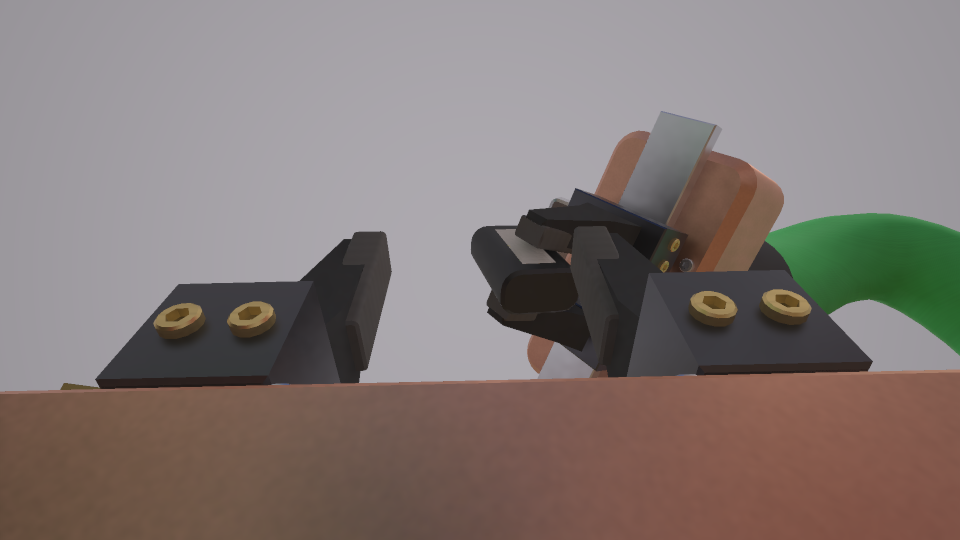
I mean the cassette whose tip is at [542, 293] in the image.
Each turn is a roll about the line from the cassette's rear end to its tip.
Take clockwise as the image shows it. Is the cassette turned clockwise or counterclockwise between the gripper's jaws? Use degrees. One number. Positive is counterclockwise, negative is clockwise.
18
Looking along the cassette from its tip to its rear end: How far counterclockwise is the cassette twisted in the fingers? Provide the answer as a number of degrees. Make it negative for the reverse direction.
18
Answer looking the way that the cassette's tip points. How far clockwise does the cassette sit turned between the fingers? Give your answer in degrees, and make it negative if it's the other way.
18
